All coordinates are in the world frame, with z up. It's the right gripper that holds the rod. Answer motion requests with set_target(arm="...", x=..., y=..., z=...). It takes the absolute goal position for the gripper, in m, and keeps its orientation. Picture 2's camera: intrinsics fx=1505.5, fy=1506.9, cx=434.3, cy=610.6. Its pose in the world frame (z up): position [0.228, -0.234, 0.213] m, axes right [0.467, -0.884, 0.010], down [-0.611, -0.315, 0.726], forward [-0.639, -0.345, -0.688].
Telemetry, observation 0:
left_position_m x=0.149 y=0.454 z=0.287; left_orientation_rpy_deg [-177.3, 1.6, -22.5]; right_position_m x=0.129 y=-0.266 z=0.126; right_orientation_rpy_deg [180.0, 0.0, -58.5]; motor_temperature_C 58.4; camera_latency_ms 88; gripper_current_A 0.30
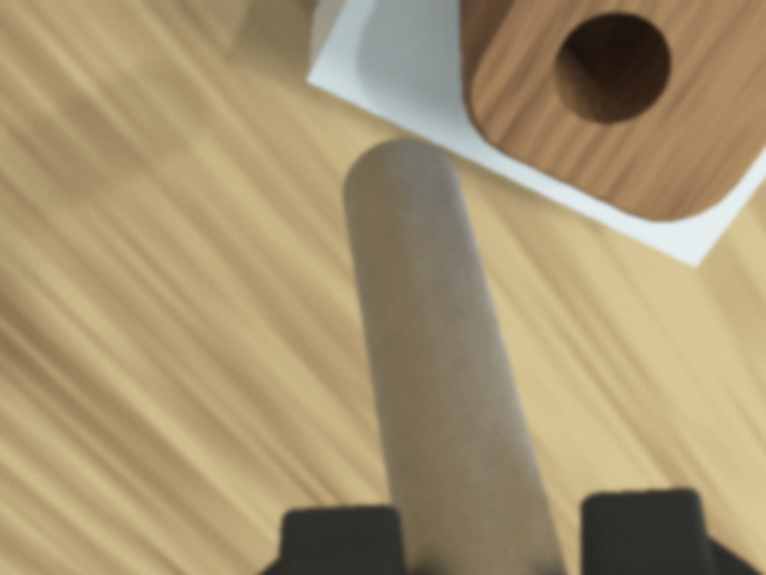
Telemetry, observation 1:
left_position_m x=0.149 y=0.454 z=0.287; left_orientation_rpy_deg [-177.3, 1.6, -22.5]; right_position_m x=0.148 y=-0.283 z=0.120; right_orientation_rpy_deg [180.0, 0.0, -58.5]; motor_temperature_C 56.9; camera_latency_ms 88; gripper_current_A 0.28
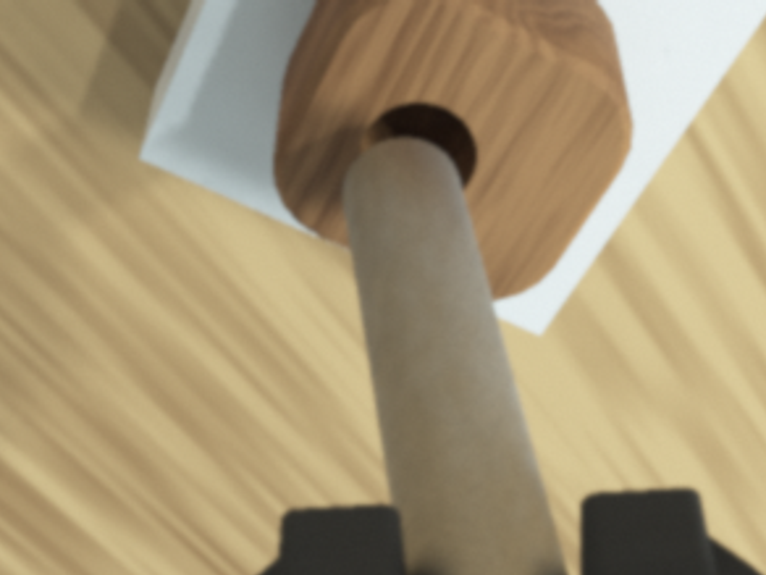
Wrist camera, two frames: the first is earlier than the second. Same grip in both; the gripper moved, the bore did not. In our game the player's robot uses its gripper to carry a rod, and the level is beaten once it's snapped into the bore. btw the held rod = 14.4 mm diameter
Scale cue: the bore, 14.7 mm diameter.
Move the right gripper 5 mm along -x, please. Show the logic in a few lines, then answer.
Now at x=0.148 y=-0.283 z=0.120
Move by x=-0.005 y=0.000 z=0.000
x: 0.148 - 0.005 = 0.143
y: -0.283 + 0.000 = -0.283
z: 0.120 + 0.000 = 0.120
Answer: set_target(arm="right", x=0.143, y=-0.283, z=0.120)
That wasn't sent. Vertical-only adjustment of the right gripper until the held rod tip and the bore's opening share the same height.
set_target(arm="right", x=0.148, y=-0.283, z=0.113)
